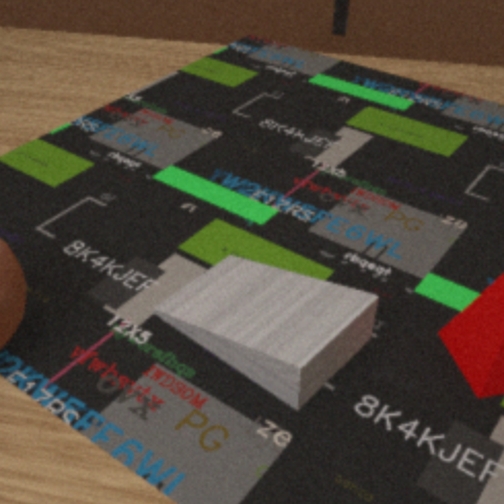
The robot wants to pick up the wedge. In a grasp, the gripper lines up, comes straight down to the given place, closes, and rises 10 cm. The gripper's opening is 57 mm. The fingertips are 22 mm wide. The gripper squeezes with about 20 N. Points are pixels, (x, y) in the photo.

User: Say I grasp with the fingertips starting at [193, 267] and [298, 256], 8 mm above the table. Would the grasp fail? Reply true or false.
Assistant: true
